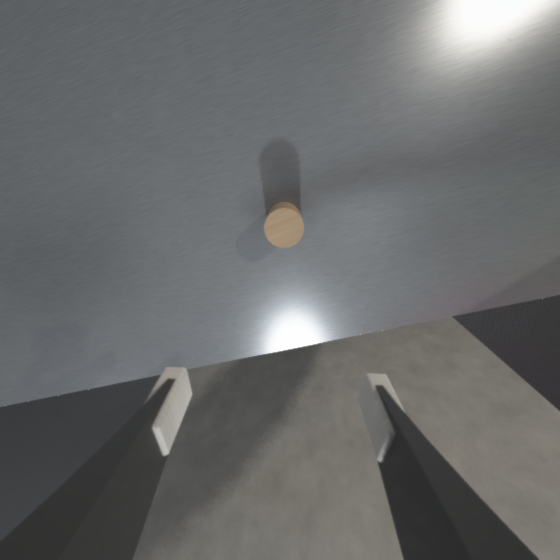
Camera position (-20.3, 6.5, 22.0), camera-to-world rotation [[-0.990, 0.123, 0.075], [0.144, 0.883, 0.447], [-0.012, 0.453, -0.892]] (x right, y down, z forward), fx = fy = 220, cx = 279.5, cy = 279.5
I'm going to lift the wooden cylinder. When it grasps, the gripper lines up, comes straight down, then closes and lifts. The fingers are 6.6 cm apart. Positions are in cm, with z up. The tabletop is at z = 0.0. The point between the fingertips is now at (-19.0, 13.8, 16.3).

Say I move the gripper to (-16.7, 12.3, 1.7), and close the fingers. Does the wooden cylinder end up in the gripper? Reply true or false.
false

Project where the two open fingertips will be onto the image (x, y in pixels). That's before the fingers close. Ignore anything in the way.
(219, 240) and (288, 242)

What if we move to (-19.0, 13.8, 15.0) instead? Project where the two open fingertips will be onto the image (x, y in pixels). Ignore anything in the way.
(201, 356) and (351, 360)

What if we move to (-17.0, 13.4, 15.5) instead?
(146, 362) and (305, 367)

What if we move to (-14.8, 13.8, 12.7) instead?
(140, 331) and (261, 335)

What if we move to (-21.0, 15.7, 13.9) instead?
(256, 363) and (385, 367)
